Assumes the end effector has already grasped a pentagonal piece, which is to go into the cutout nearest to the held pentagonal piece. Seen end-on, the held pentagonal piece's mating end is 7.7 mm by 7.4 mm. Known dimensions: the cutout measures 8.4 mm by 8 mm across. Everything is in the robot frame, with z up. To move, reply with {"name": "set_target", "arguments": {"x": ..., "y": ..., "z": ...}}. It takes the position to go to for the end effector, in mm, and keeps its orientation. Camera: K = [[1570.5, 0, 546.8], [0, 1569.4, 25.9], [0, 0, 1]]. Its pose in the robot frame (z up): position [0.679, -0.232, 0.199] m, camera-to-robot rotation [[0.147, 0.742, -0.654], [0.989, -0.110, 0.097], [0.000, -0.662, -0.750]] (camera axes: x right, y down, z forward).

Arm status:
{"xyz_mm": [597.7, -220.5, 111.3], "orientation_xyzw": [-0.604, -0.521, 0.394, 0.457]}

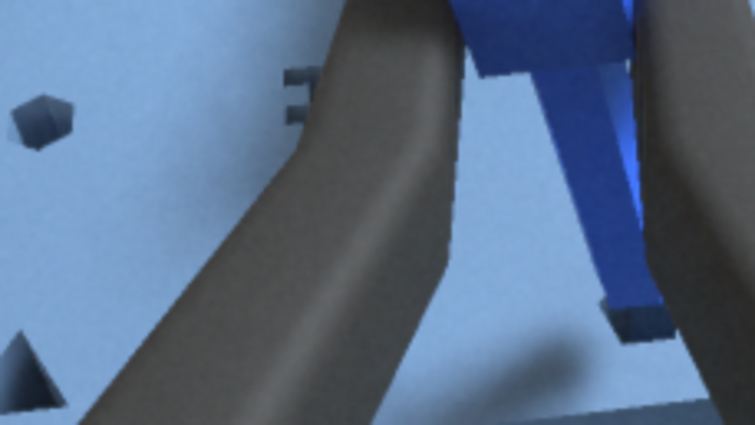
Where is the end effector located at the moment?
[597.7, -220.5, 111.3]
